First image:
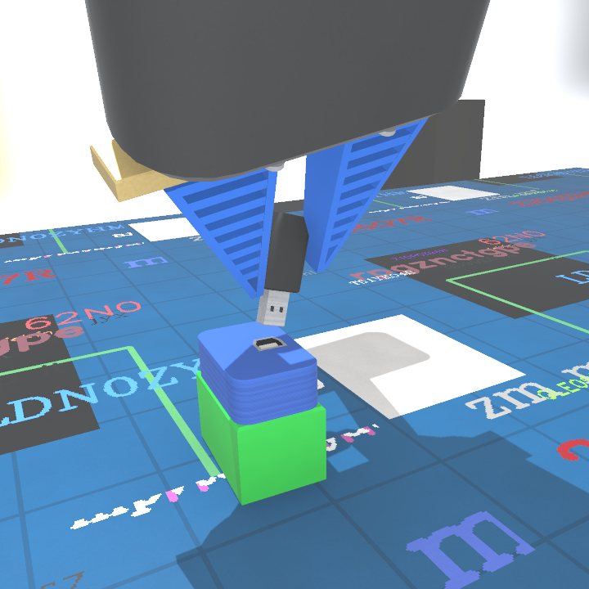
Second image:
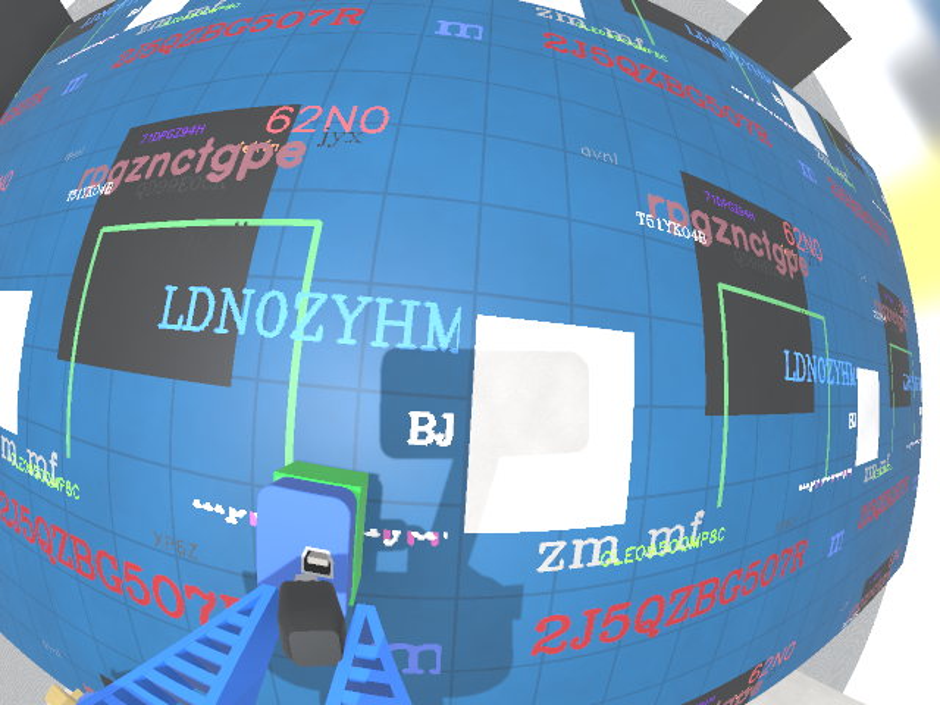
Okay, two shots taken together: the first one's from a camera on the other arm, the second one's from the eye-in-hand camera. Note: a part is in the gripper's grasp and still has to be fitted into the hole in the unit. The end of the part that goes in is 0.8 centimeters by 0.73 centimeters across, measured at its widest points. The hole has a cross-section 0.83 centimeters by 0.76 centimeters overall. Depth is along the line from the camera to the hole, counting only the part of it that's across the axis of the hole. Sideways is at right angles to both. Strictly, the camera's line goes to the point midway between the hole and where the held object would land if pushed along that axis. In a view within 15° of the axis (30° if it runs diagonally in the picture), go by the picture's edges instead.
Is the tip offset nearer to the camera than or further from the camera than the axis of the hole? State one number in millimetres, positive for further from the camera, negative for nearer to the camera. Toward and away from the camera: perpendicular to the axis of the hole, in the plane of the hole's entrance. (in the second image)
4.2
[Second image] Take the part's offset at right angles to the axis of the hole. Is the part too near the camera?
No
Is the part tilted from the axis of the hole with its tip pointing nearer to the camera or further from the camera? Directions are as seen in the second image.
Further
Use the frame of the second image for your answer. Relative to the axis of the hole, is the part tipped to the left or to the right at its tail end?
Right
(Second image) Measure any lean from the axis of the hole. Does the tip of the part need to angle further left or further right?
Further right
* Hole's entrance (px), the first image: (268, 343)
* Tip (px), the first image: (268, 323)
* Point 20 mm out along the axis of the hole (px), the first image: (265, 288)
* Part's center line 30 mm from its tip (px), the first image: (283, 235)
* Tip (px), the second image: (306, 585)
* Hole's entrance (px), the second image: (317, 562)
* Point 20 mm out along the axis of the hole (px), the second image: (300, 591)
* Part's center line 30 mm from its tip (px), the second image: (313, 633)
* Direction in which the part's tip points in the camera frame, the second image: [-0.44, 0.23, 0.87]
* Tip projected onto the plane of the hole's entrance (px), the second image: (313, 573)
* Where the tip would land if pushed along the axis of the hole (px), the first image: (269, 348)
